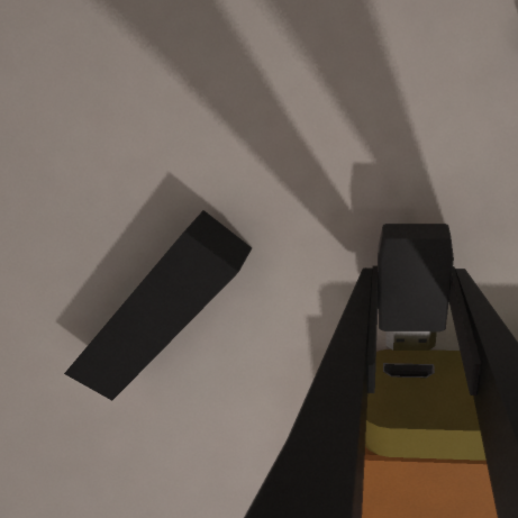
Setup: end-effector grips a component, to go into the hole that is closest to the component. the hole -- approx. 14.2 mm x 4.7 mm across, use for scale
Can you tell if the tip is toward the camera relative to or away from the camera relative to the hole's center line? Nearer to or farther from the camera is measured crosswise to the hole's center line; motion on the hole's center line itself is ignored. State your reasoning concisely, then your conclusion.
Tip at (410, 345), hole at (408, 370)
Gap along the axis ≈ 8.7 mm
Pushed straight in, it lands at (409, 367)
Its miss has a component of 2.9 px away from the camera
Scale that way ≈ 2.44 px/mm
Offset = 2.9 / 2.44 = 1.2 mm
So: Away

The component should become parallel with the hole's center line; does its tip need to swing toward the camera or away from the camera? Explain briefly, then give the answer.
If it were straight, the component would be seen about 48° from end-on
It's seen about 43° from end-on
Its rear end leans 48 - 43 = 5° toward the camera, so its tip points away from the camera
So: Toward

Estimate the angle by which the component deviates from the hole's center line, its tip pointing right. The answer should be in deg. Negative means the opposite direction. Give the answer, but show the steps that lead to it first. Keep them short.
Tip at (410, 345)
30 mm back along its center line: (414, 260)
If it were straight, that would be at (414, 254)
The difference has a component of 0.5 px right
At about 4.06 px/mm, that's 0.5 / 4.06 = 0.1 mm
Its rear end leans asin(0.1 / 30) = 0° that way
So: 0

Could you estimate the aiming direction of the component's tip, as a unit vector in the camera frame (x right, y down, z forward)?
[0.02, 0.80, 0.59]

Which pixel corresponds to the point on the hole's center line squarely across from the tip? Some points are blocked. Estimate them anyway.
(409, 348)
